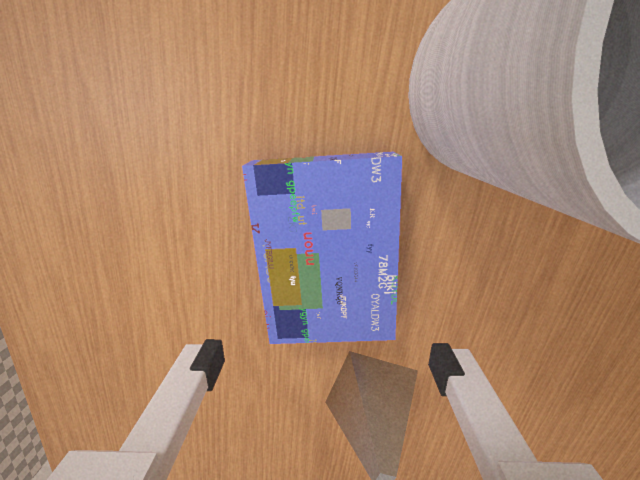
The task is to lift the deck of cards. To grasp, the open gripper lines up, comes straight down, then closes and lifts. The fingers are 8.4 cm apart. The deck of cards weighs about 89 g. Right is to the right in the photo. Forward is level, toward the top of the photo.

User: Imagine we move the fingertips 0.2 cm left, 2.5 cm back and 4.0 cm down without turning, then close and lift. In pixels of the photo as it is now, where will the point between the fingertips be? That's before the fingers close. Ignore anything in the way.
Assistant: (322, 335)

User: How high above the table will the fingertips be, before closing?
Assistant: 0.7 cm

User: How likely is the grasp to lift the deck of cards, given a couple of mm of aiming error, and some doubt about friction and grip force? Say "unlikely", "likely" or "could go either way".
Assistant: unlikely

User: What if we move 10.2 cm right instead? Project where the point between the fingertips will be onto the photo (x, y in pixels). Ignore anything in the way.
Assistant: (580, 356)

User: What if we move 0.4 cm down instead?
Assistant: (326, 344)

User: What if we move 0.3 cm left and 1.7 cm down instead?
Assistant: (319, 326)

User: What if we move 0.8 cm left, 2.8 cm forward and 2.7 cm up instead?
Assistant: (299, 341)

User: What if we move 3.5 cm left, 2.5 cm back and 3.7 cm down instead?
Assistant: (262, 338)

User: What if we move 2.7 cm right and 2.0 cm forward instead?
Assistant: (396, 312)

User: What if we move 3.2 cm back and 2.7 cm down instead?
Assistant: (325, 362)

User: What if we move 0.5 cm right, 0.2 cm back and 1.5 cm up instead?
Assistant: (339, 386)
